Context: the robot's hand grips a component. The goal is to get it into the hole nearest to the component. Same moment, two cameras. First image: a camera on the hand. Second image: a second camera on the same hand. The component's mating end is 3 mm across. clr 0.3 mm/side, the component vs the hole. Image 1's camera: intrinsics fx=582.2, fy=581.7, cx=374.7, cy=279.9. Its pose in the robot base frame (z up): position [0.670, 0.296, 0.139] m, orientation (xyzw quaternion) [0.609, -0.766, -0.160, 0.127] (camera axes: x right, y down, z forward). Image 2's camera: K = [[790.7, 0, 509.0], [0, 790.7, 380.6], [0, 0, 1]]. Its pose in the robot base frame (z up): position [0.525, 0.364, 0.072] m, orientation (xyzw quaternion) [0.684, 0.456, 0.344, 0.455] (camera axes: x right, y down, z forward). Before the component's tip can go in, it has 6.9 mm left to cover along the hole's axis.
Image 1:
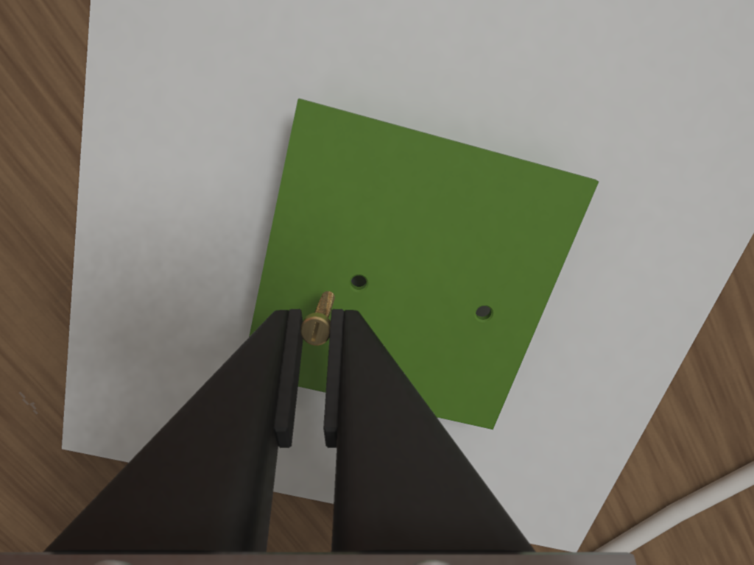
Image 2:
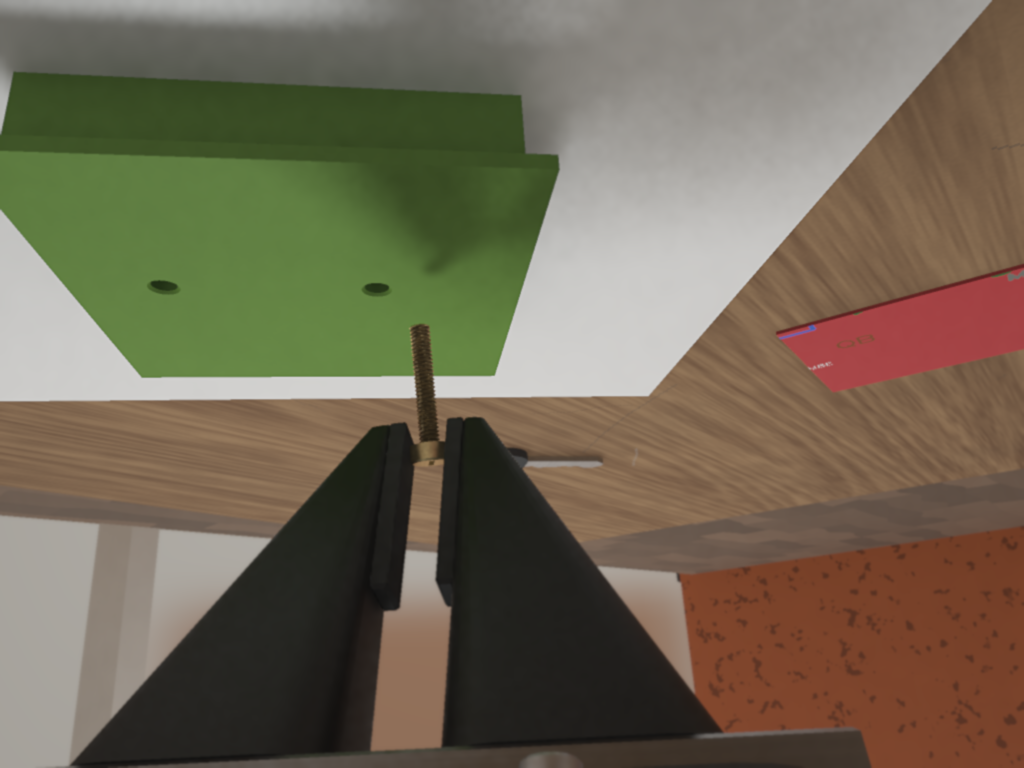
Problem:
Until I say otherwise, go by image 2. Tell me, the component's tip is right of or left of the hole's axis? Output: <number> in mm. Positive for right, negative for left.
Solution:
6.2
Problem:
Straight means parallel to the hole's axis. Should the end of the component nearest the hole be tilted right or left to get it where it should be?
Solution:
right
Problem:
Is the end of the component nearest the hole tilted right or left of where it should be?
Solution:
left
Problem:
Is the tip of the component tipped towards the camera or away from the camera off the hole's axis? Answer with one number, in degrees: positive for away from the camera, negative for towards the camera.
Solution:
-6
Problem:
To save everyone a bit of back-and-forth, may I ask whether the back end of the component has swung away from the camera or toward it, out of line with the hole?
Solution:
Away
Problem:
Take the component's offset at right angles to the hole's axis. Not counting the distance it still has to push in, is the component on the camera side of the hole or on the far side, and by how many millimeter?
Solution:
On the camera side, 1.9 mm.
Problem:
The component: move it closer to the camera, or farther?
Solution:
Farther
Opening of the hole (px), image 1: (358, 283)
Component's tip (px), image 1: (328, 297)
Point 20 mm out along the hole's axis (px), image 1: (356, 324)
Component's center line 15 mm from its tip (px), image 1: (318, 322)
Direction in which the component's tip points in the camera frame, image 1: [0.04, -0.29, 0.96]
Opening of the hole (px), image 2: (376, 289)
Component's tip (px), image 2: (419, 326)
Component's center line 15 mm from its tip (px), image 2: (428, 428)
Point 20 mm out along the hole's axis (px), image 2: (376, 417)
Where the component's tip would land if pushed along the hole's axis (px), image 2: (418, 284)
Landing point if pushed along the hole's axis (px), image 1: (330, 284)
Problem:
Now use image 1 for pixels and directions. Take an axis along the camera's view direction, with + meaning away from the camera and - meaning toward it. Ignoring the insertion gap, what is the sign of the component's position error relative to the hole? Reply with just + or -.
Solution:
+
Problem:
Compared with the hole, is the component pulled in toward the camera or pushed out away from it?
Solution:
Pushed out
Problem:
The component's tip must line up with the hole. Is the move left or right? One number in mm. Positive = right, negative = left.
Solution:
6.4
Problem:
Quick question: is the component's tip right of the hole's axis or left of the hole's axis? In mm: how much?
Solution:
Left, 6.4 mm
